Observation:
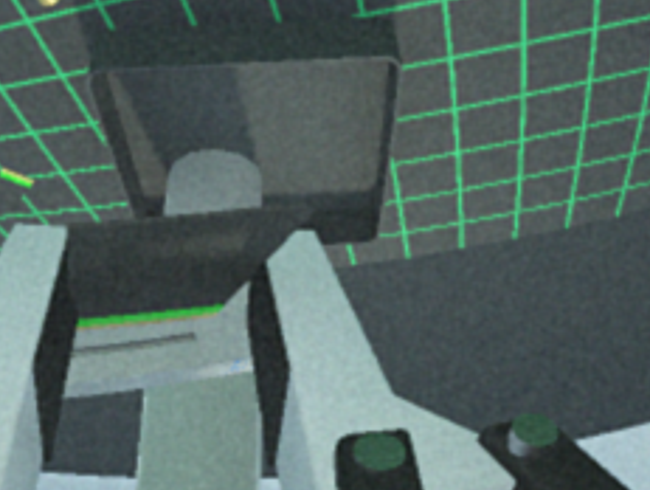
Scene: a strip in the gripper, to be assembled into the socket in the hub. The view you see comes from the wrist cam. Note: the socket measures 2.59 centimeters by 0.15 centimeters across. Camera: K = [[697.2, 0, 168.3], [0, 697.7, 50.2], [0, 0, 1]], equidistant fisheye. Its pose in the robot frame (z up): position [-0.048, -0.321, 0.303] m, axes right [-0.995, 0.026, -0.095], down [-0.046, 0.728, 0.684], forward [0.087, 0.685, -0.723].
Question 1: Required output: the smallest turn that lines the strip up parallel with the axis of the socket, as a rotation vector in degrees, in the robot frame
[4, 0, 4]
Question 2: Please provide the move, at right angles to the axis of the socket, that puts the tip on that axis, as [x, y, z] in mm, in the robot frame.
[2.5, 0.1, 2.5]
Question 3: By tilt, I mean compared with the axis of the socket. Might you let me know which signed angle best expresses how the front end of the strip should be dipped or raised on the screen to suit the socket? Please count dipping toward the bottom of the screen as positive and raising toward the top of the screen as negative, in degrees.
+5°
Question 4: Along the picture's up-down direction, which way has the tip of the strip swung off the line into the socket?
Upward
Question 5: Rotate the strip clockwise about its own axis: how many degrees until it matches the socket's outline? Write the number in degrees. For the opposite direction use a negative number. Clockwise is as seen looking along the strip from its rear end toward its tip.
-2
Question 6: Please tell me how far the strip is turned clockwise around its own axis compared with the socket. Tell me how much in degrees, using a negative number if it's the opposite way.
2
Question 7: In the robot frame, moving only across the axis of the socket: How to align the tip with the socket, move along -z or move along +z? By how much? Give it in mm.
+z, 2.5 mm
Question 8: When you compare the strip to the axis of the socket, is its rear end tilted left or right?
right
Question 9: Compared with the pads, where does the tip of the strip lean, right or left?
left
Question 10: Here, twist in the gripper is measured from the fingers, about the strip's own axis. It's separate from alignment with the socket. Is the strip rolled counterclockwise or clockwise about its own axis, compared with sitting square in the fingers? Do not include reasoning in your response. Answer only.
counterclockwise
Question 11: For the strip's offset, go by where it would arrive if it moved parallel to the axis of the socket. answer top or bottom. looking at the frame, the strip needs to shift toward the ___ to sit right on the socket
bottom
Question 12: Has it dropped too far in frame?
No
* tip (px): (143, 322)
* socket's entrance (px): (127, 345)
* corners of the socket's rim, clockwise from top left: (58, 349), (194, 331), (196, 339), (59, 357)
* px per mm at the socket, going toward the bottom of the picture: 5.1
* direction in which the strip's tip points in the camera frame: [-0.12, 0.53, 0.84]
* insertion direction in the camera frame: [-0.06, 0.60, 0.80]
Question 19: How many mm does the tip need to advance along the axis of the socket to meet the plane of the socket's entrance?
Unclear when looking along the axis: roughly 0 to 13 mm. A side view would help.
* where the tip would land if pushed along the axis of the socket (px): (142, 334)
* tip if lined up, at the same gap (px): (127, 333)
